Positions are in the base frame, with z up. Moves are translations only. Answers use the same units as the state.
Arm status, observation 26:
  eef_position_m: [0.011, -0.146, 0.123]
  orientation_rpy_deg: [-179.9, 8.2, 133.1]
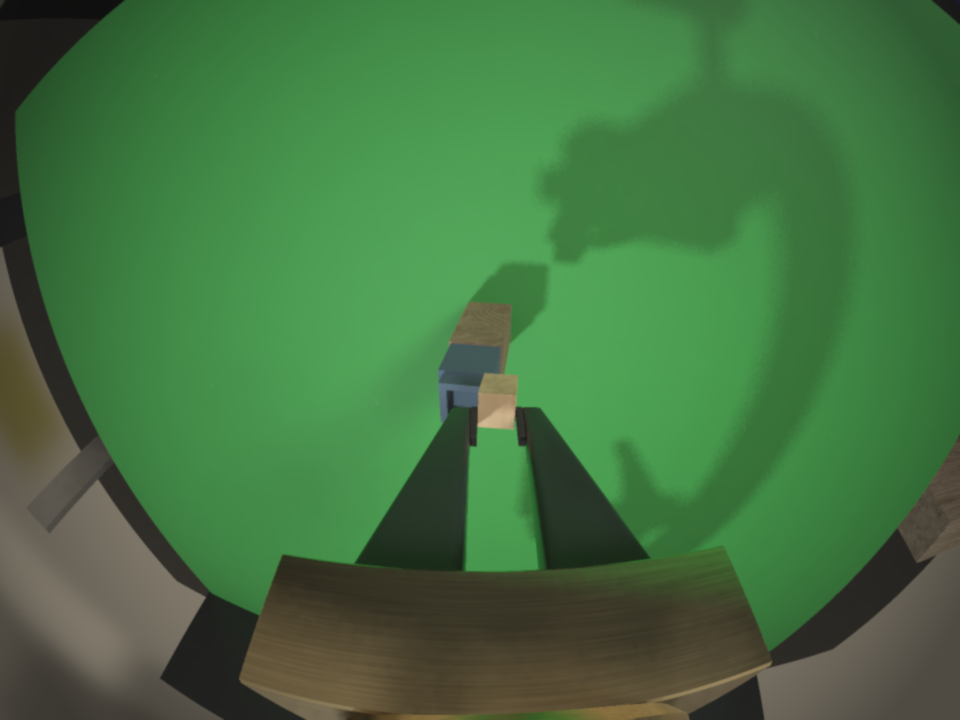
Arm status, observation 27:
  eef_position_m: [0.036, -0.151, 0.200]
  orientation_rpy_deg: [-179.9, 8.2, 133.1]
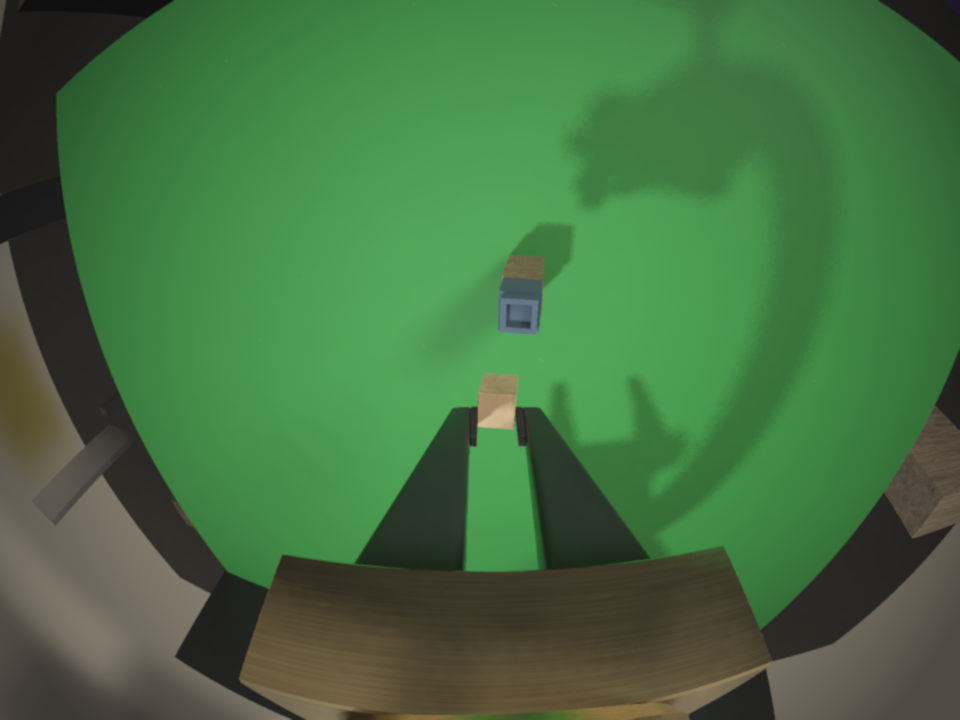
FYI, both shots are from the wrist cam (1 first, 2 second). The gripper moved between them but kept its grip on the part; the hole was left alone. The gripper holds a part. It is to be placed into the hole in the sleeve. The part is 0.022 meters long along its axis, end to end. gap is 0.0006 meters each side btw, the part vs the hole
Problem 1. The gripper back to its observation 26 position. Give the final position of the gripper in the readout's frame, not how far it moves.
[0.011, -0.146, 0.123]
